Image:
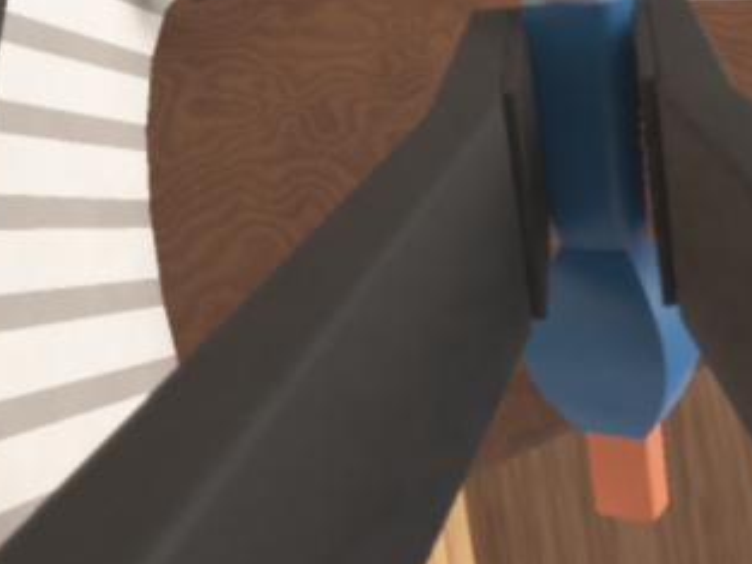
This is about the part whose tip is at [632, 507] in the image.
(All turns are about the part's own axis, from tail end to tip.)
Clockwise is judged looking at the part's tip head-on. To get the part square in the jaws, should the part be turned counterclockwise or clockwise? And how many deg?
clockwise, 25°

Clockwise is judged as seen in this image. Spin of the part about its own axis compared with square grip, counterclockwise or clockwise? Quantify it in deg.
clockwise, 25°

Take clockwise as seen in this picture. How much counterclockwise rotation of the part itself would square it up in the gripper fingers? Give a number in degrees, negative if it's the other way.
25

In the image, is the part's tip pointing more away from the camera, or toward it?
away
